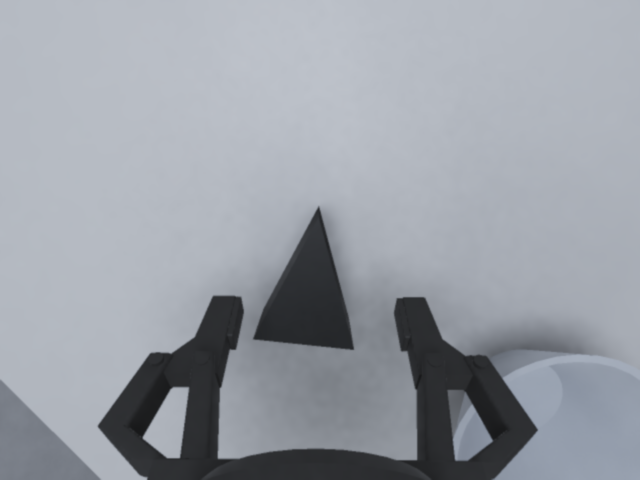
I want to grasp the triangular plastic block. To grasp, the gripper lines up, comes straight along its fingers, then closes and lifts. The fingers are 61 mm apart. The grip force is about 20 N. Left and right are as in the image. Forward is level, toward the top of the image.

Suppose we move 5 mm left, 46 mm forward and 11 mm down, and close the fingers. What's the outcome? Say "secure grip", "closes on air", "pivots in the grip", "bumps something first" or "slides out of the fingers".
closes on air

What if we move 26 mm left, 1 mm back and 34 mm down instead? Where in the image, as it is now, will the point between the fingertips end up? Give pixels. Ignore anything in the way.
[265, 278]

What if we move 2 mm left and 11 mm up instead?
[313, 316]

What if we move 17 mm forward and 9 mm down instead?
[319, 257]

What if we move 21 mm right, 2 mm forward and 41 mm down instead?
[360, 266]
